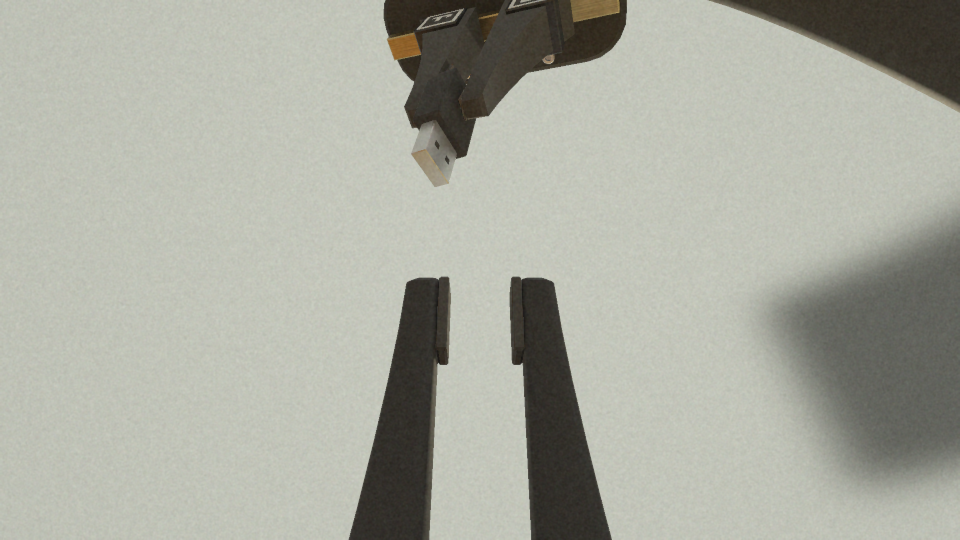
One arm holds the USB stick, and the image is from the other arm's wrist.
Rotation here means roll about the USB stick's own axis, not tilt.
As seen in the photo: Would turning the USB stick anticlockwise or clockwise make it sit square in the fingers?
Clockwise
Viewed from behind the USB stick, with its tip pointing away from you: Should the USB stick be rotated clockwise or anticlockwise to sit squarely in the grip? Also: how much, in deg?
Anticlockwise, 9 degrees
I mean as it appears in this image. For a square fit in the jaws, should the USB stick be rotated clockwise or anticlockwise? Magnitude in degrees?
Clockwise, 9 degrees
